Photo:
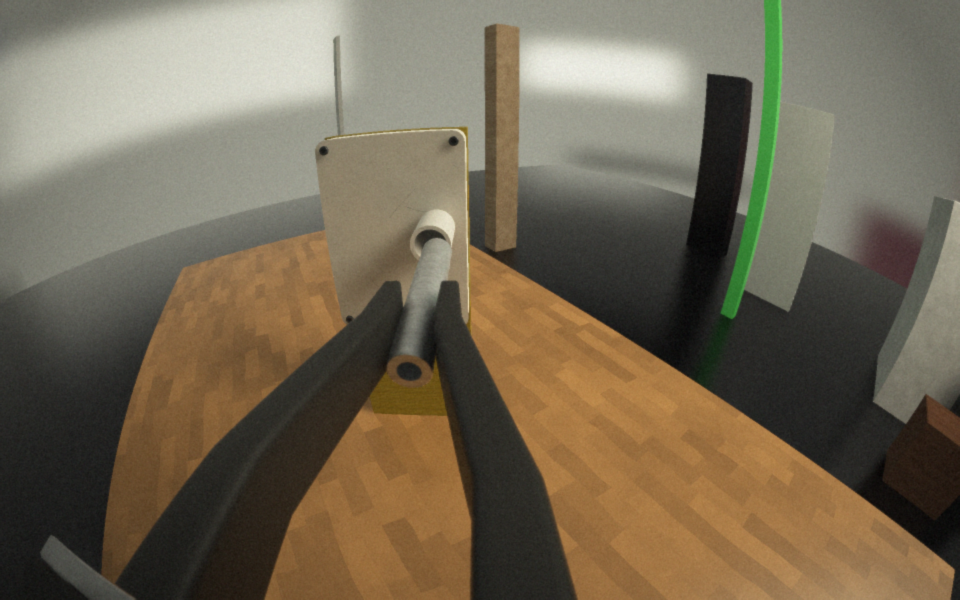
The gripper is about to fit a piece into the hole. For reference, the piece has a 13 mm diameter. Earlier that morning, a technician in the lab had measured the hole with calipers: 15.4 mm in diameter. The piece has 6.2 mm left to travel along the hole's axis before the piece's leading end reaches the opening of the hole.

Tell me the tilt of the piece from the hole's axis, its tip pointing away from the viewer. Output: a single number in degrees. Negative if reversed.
-3.0

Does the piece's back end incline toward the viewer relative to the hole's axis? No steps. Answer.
No

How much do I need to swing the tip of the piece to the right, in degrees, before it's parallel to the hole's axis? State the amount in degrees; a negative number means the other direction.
0.9
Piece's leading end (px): (437, 251)
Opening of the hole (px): (430, 245)
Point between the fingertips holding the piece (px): (422, 305)
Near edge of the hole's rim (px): (435, 230)
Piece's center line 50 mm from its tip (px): (421, 315)
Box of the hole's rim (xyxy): [413, 229, 446, 260]
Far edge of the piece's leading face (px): (433, 264)
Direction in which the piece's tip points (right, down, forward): [0.00, -0.53, 0.85]
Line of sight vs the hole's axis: 21.6°
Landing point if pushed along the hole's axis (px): (438, 246)
